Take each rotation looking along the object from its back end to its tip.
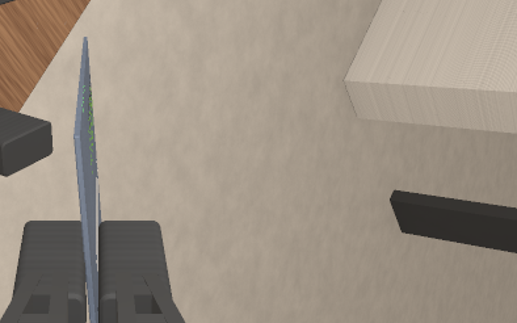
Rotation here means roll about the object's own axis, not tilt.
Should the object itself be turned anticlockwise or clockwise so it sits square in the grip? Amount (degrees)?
Clockwise, 4.4 degrees

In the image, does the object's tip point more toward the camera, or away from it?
Away
